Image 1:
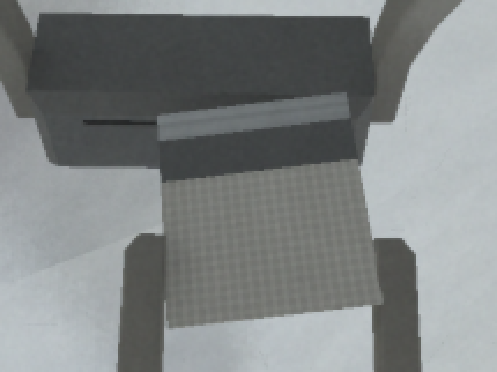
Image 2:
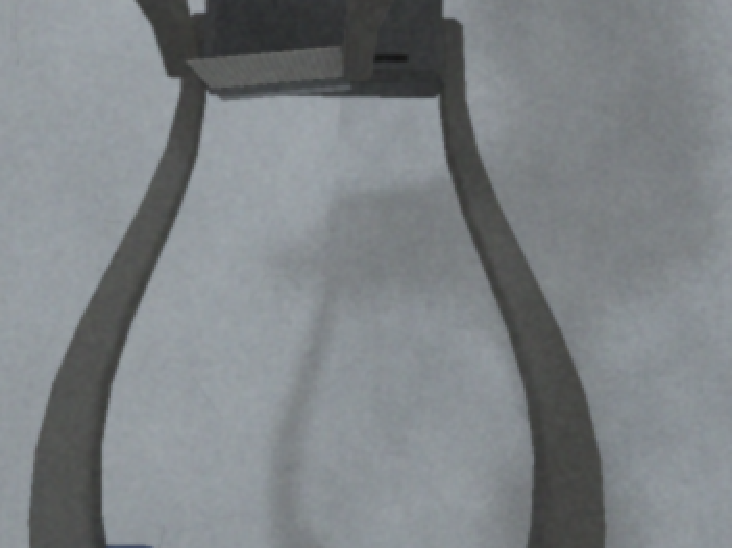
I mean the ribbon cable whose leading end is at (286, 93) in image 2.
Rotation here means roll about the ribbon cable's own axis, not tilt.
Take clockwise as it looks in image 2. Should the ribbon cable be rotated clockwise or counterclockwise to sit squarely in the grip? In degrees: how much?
5 degrees clockwise
